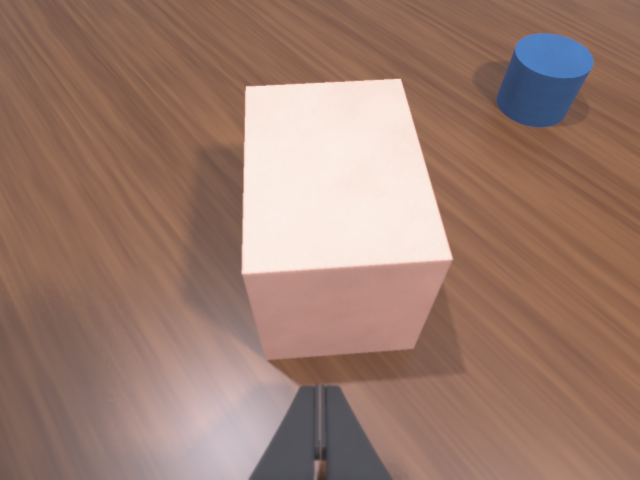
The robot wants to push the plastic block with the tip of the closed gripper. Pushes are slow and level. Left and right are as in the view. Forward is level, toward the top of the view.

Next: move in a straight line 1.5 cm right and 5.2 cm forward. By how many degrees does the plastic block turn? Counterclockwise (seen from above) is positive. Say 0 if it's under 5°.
10
